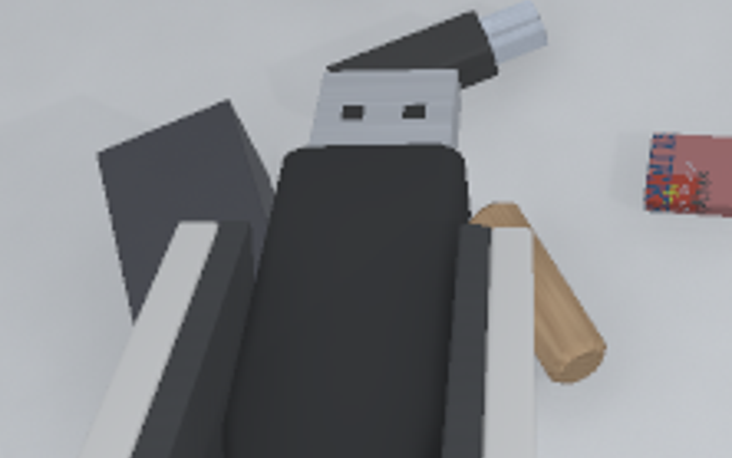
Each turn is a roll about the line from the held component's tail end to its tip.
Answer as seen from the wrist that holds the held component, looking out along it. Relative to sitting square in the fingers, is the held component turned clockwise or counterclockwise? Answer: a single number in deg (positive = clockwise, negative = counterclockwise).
-4

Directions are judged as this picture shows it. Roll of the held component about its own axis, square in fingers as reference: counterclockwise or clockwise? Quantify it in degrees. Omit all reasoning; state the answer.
counterclockwise, 4°
